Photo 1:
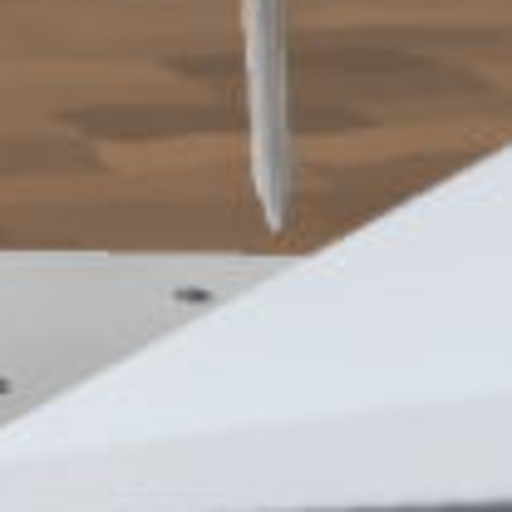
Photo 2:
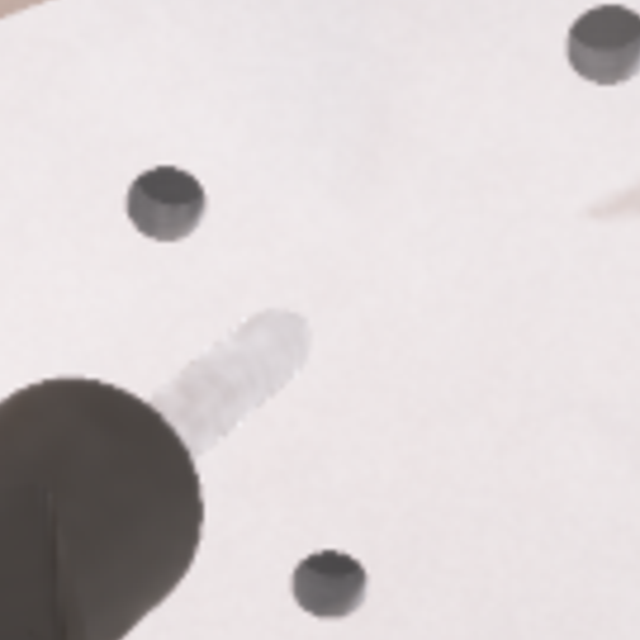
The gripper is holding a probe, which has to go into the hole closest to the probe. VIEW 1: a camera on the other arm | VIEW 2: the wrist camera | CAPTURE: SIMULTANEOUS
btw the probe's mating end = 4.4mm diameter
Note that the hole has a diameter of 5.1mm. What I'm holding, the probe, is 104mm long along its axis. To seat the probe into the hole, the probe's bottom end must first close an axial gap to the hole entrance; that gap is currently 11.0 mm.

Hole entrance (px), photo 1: [194, 295]
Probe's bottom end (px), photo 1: [275, 231]
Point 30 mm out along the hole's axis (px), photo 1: [225, 60]
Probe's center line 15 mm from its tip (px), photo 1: [268, 105]
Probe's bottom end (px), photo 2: [303, 320]
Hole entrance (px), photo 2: [166, 204]
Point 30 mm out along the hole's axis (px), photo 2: [120, 406]
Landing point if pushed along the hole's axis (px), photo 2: [312, 250]
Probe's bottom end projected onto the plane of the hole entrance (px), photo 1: [262, 315]
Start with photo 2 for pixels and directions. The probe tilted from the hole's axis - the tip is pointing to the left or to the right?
Right
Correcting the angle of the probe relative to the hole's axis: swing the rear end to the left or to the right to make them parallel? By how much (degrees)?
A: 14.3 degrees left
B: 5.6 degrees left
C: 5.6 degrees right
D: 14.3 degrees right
D
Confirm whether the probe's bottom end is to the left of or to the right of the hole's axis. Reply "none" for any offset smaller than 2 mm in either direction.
Right
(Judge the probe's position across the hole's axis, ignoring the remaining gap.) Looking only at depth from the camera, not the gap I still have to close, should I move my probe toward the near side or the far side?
Toward the near side.
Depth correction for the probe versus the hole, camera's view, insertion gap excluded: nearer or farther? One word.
nearer
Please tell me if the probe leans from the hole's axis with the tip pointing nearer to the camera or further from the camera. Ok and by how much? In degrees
8.4 degrees further
